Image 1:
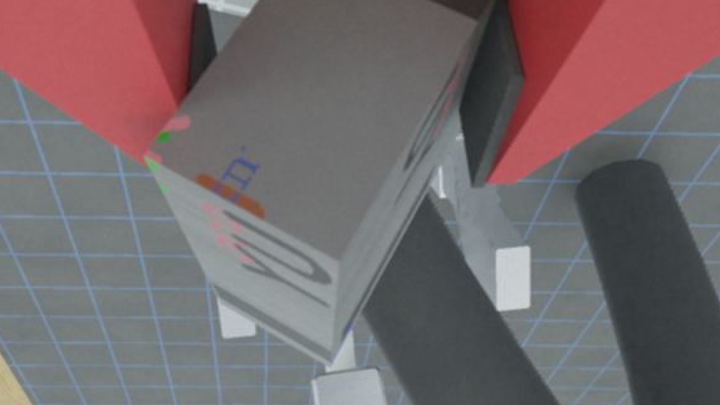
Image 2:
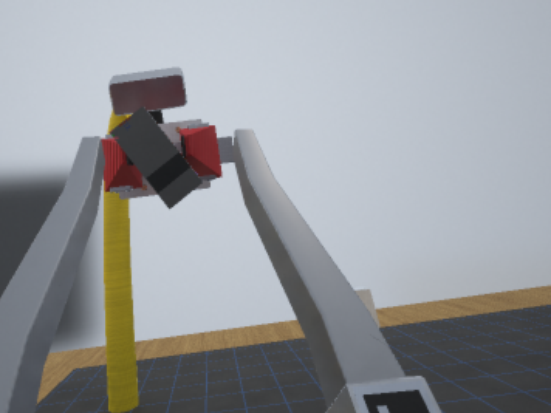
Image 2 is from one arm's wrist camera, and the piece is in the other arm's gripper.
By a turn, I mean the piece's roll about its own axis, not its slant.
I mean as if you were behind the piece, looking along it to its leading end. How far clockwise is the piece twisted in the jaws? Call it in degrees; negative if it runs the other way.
31
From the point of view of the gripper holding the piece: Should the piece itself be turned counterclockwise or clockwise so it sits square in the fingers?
Counterclockwise
